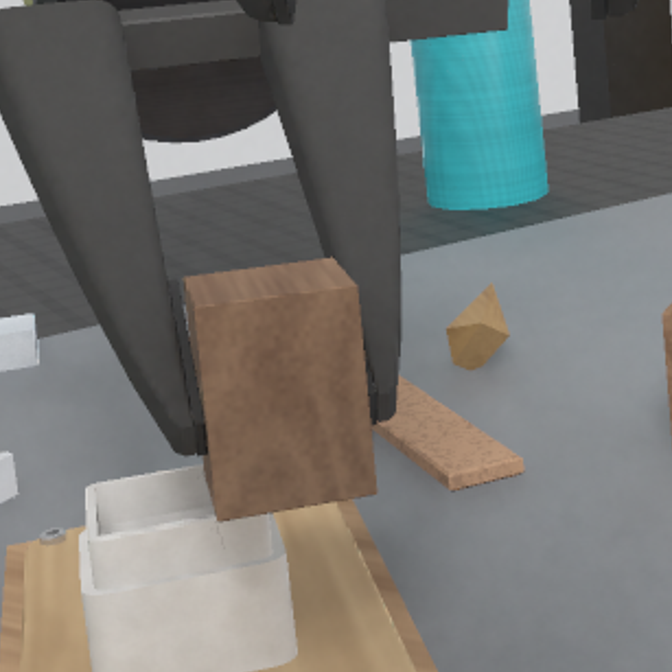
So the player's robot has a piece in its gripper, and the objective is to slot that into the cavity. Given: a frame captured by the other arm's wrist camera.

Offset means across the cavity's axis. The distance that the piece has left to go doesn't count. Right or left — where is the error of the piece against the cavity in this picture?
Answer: Right

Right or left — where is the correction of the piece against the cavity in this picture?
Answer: Left

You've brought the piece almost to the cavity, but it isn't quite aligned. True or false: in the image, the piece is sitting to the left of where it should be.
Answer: False

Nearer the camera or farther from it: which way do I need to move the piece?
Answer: Farther from it.
